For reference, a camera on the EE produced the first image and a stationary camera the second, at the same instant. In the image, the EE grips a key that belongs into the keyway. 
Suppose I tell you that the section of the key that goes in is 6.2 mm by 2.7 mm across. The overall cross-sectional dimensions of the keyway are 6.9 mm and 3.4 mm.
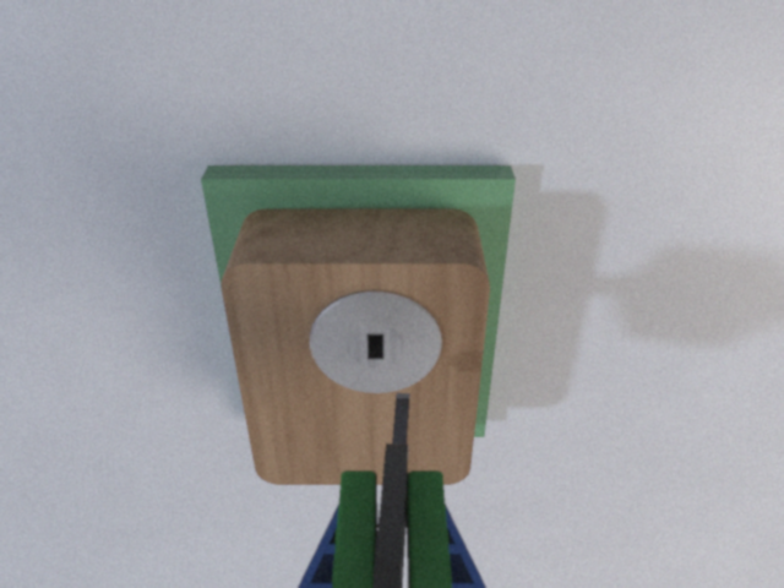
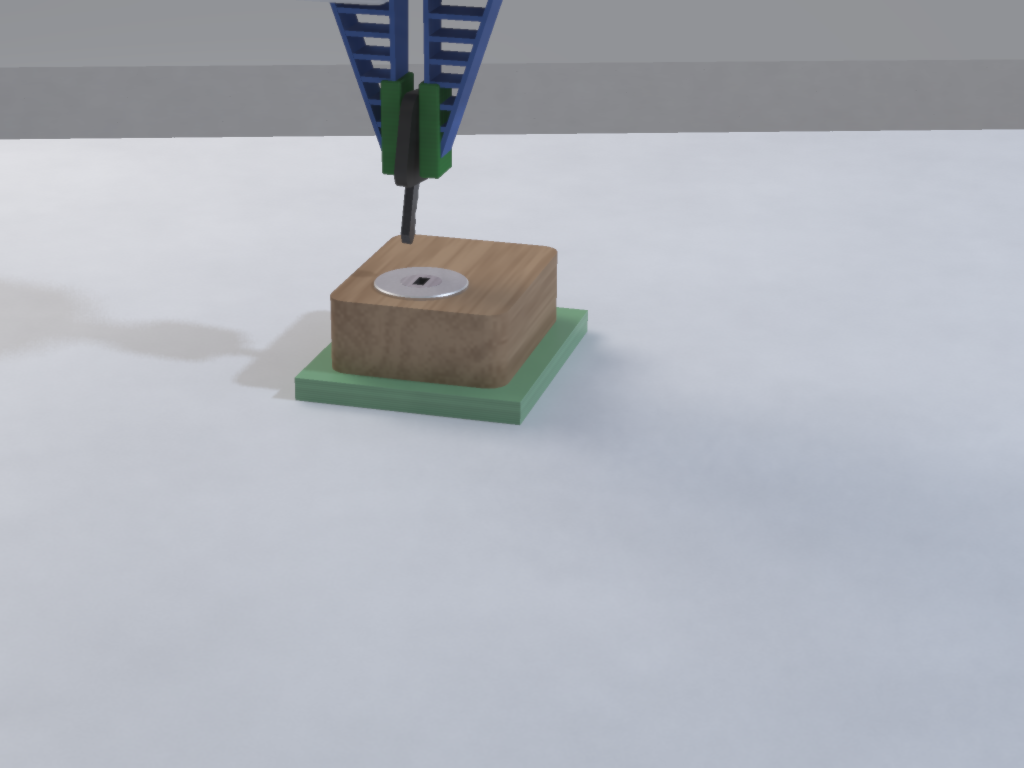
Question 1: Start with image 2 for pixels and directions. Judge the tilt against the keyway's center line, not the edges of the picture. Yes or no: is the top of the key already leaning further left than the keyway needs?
no
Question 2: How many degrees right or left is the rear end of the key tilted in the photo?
6° right.
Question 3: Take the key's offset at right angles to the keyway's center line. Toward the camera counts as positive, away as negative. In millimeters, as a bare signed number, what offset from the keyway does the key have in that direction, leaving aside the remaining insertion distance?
-6.2
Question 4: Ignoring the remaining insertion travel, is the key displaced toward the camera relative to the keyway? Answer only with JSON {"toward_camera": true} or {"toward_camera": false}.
{"toward_camera": false}
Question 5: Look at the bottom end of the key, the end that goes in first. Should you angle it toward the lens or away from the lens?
away
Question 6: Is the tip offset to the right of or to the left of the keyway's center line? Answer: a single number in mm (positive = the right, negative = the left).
-4.0
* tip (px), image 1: (403, 395)
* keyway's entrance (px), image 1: (375, 346)
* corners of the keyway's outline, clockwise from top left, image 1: (367, 333), (383, 333), (383, 359), (367, 359)
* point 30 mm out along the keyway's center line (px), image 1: (372, 460)
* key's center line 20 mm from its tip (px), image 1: (396, 484)
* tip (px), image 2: (407, 243)
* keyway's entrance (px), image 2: (421, 281)
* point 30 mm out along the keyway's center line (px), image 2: (420, 181)
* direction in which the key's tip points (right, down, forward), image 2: [-0.11, 0.96, 0.27]
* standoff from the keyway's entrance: 9.7 mm
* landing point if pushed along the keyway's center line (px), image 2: (407, 274)
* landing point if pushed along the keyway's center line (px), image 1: (402, 363)
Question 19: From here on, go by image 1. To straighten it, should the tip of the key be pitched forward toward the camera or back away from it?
The tip should be pitched back away from the camera.
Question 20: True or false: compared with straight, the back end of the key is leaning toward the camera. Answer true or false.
false
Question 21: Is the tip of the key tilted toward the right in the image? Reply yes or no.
yes
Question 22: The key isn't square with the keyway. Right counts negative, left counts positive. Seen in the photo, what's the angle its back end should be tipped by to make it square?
-4°
